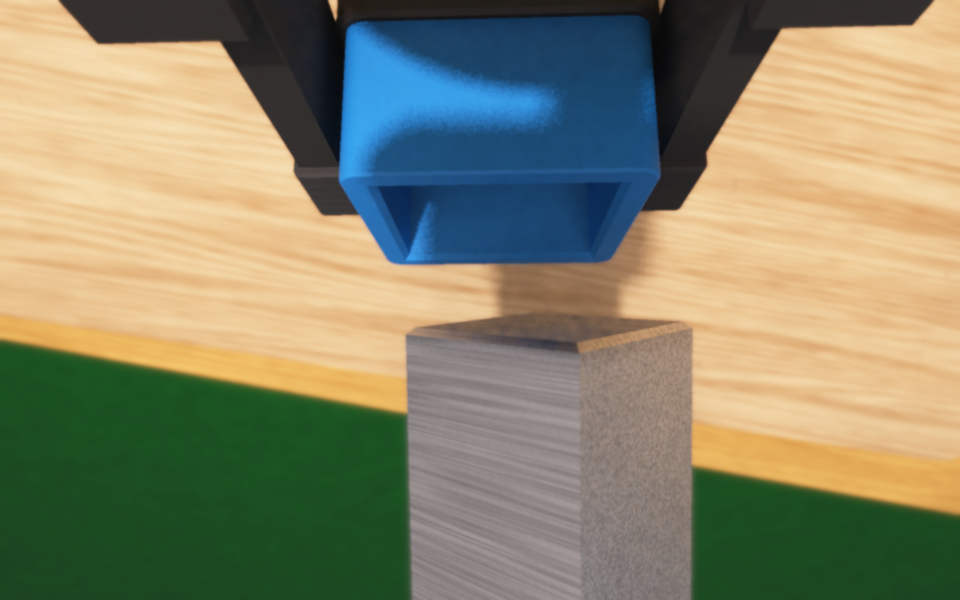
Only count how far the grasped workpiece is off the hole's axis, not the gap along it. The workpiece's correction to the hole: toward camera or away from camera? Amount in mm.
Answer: Toward camera, 5 mm.
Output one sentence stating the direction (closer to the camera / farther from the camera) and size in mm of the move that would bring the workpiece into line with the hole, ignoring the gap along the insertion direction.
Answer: Move it 5 mm closer to the camera.
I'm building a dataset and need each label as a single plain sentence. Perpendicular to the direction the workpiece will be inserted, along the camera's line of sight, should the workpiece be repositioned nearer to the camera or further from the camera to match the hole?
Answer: It should be repositioned nearer to the camera.
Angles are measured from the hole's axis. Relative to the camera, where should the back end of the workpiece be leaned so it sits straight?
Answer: Toward the camera
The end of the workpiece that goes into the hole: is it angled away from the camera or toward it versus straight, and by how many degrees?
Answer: Toward the camera, 17°
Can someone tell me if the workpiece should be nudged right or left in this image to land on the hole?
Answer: It should be nudged left.
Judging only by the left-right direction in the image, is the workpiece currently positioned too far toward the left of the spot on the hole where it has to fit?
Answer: No
